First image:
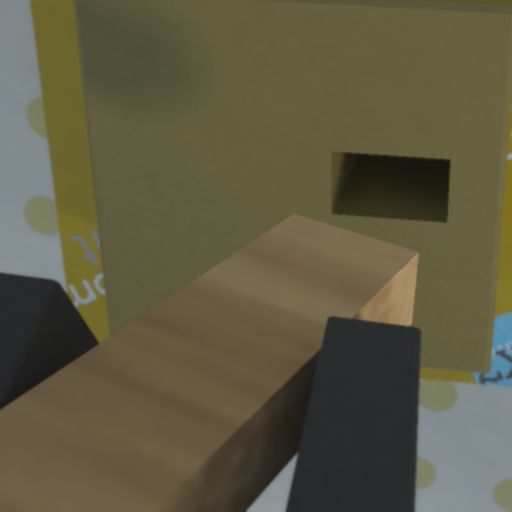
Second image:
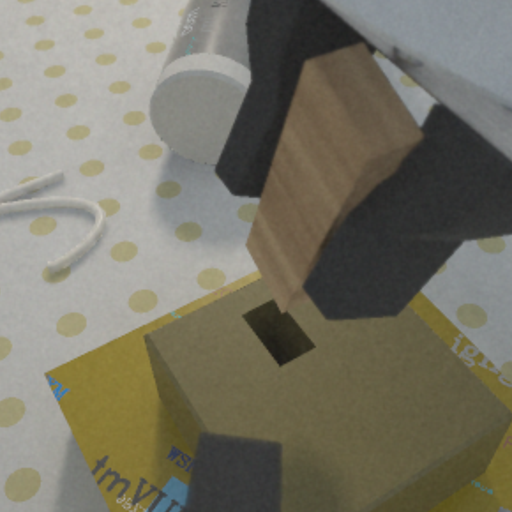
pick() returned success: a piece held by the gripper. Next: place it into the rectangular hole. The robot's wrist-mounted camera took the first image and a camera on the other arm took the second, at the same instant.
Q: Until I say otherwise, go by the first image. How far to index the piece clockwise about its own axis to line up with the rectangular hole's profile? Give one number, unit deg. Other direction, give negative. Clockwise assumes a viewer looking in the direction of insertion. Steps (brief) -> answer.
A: Across its tip, its midline runs from (301, 247) to (412, 283)
Matched to the rectangular hole, that would run from (301, 249) to (412, 280)
So it's rolled about 3° clockwise
So: -3
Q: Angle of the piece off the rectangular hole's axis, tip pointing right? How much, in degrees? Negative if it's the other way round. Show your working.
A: Tip at (355, 264)
30 mm back along its center line: (217, 384)
If it were straight, that would be at (307, 405)
The difference has a component of 93.6 px left
At about 9.43 px/mm, that's 93.6 / 9.43 = 9.9 mm
Its back end leans asin(9.9 / 30) = 19° that way, so its tip points right
So: 19
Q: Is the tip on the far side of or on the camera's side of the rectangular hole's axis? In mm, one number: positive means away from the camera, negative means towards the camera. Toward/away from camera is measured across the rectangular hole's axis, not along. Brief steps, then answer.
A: The first image: tip at (355, 264), rectangular hole at (389, 187)
The second image: tip at (282, 271), rectangular hole at (278, 330)
Let g be the gap along the axis, d the offset away from the first image's camera, and s the offset to the right in the first image
s ≈ -1.4 mm
In the first image it looks 11.8 mm out along the axis: 0.42 g + 0.91 d + 0.01 s = 11.8
In the second image it looks 14.6 mm out along the axis: 0.58 g + 0.24 d + 0.78 s = 14.6
Solving: g = 26.8 mm, d = 0.6 mm
So: 0.6
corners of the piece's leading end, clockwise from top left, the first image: (302, 218), (415, 253), (409, 312), (300, 274)
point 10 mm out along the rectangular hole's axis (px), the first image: (382, 212)
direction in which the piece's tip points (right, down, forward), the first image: [0.42, -0.28, 0.86]
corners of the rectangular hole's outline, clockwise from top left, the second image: (241, 315), (276, 297), (316, 347), (280, 367)
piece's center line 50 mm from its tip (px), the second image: (332, 167)
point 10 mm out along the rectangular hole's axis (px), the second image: (278, 309)
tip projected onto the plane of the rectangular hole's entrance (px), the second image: (281, 334)
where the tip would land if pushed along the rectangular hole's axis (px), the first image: (381, 188)
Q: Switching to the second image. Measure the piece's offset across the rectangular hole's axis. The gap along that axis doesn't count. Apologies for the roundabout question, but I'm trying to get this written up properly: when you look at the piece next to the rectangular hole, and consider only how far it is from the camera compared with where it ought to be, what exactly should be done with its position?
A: Move it farther from the camera
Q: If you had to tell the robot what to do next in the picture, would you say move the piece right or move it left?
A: I'd say move it left.
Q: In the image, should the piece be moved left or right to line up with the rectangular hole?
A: Left
